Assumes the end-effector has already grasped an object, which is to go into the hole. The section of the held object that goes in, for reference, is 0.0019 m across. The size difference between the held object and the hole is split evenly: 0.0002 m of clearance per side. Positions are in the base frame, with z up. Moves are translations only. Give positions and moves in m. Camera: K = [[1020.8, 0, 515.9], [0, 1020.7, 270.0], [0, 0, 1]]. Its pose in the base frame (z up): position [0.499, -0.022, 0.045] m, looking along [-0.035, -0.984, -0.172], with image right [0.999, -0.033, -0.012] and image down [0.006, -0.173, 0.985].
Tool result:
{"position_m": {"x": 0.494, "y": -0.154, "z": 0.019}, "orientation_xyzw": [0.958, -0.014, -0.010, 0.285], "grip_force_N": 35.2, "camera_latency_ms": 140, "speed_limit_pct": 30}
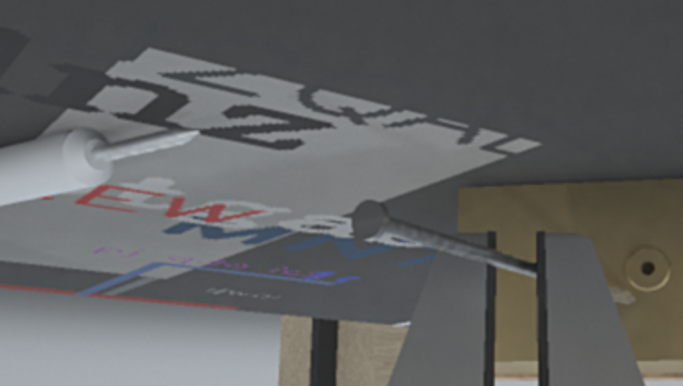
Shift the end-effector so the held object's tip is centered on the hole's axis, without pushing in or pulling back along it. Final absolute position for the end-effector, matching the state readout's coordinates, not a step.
{"x": 0.496, "y": -0.154, "z": 0.014}
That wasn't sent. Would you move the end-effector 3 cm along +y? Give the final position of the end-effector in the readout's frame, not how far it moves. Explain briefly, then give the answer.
Now at {"x": 0.494, "y": -0.154, "z": 0.019}
Move by {"x": 0.000, "y": 0.030, "z": 0.000}
x: 0.494 + 0.000 = 0.494
y: -0.154 + 0.030 = -0.124
z: 0.019 + 0.000 = 0.019
Answer: {"x": 0.494, "y": -0.124, "z": 0.019}
